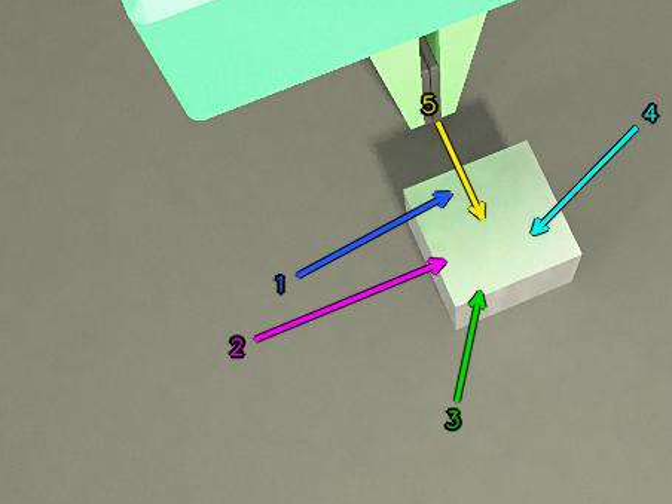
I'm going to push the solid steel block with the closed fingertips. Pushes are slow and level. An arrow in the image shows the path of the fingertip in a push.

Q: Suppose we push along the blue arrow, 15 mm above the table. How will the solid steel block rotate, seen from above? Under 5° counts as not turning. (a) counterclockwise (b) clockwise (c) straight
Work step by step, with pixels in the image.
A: The push goes from (298, 275) to (448, 194).
In the image, it goes mostly right.
The center of mass is at (490, 237). Projected to the push's height, it's at (491, 232).
The push's line passes above the center of mass.
Pushing right, above the center of mass, turns it clockwise.
Answer: b
